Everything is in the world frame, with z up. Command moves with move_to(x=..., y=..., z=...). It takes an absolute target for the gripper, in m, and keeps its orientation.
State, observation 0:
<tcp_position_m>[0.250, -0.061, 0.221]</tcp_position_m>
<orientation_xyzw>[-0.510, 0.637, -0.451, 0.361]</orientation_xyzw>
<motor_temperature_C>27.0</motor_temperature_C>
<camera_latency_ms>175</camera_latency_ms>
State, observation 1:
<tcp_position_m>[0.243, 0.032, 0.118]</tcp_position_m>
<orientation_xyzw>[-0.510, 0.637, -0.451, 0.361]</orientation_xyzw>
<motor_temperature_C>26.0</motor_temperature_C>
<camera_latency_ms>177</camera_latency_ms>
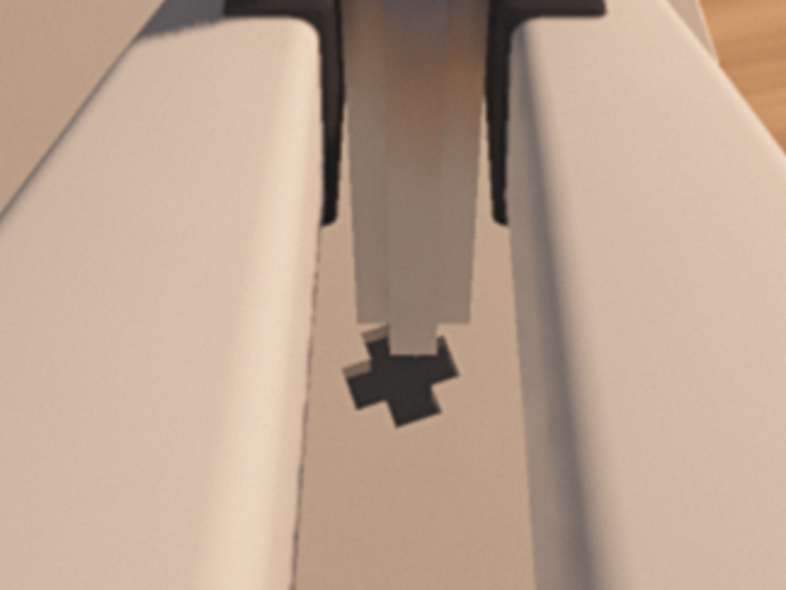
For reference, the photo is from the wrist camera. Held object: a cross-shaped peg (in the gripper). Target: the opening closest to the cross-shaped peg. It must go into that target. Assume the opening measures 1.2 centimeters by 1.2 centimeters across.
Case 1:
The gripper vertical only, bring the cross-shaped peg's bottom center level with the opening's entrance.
move_to(x=0.243, y=0.032, z=0.100)

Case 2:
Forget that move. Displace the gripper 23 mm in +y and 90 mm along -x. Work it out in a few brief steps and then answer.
Now at [0.243, 0.032, 0.118]
Move by [-0.090, 0.023, 0.000]
x: 0.243 - 0.090 = 0.153
y: 0.032 + 0.023 = 0.055
z: 0.118 + 0.000 = 0.118
=> move_to(x=0.153, y=0.055, z=0.118)

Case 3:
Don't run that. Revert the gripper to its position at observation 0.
move_to(x=0.250, y=-0.061, z=0.221)
